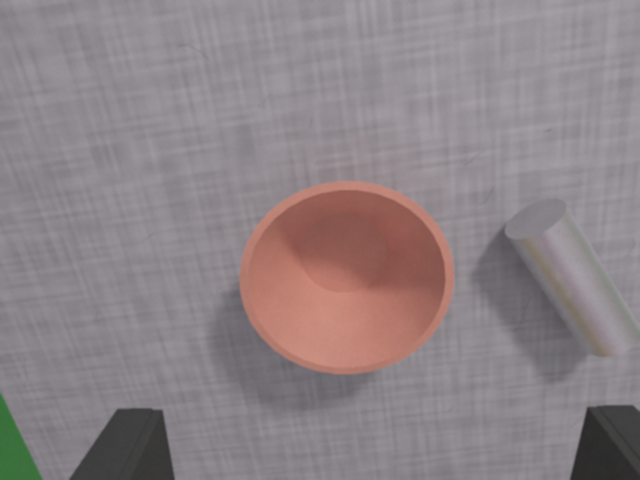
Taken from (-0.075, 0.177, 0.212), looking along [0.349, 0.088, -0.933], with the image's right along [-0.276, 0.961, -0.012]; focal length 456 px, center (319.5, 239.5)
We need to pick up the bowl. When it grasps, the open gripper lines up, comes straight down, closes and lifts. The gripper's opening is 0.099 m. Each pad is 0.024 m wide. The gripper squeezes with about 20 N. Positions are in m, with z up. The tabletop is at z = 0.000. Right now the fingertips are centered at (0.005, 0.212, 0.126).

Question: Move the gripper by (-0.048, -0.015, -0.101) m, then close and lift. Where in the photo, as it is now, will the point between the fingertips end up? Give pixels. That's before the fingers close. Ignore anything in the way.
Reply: (350, 157)

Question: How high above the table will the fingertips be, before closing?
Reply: 0.025 m

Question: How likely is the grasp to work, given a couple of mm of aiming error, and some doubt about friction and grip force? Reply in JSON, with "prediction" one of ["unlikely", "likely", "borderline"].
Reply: {"prediction": "unlikely"}
